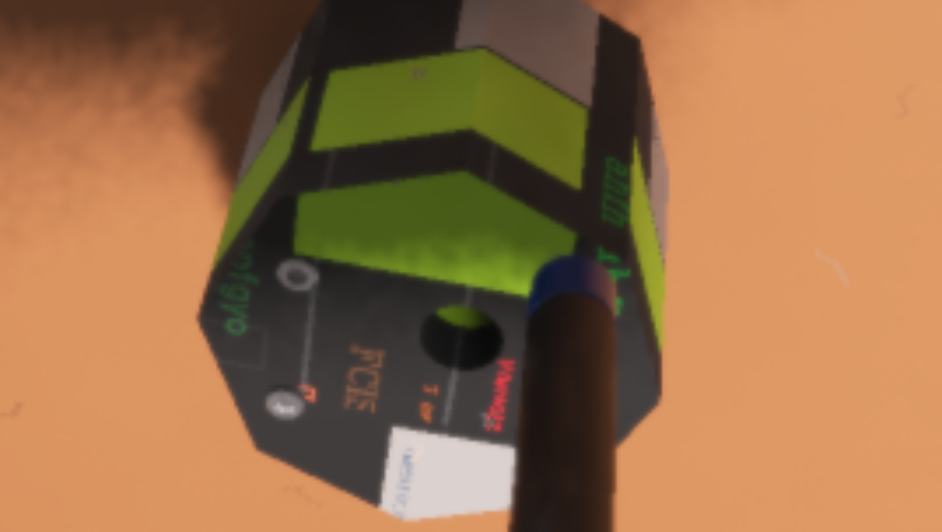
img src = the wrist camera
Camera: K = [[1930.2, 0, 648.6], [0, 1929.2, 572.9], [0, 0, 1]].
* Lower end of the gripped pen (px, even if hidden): (573,289)
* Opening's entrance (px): (461,339)
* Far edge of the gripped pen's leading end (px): (569,319)
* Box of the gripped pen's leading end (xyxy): [540, 259, 606, 319]
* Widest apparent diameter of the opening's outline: 84 px
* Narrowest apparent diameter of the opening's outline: 64 px
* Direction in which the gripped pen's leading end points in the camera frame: [-0.01, -0.56, 0.83]
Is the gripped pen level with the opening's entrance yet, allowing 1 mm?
No
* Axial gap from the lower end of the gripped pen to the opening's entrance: 11 mm
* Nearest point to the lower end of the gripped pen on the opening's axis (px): (452,405)
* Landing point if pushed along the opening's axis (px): (579,224)
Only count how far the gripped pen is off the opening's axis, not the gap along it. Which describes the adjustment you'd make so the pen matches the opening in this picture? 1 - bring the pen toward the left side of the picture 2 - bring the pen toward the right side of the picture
1
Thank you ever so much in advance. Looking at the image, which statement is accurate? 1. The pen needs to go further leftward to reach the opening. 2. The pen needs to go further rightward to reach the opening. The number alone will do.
1
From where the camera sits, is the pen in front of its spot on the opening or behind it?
in front
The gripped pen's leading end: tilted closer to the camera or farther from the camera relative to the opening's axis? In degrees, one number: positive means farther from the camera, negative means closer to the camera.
13
